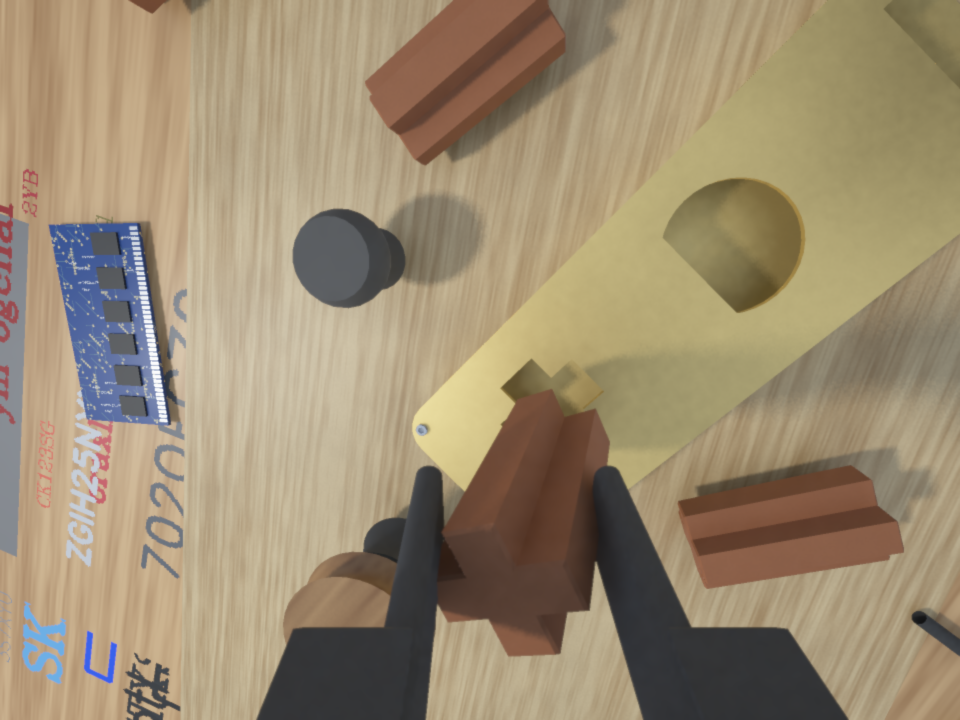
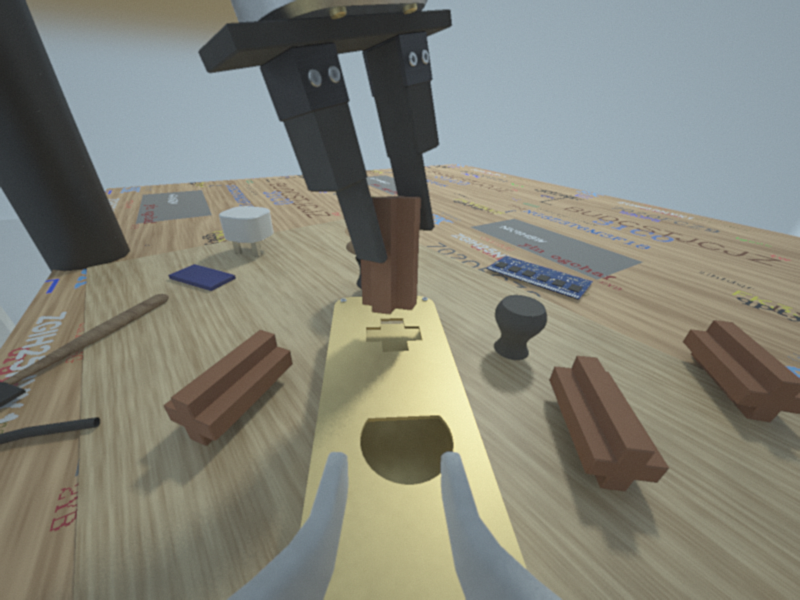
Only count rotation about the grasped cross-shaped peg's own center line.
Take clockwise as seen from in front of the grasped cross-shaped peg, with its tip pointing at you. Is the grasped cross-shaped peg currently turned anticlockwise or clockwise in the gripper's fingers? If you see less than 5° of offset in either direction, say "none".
clockwise
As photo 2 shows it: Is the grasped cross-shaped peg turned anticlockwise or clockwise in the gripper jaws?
anticlockwise
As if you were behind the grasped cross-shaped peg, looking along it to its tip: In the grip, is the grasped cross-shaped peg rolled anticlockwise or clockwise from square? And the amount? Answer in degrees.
26° anticlockwise
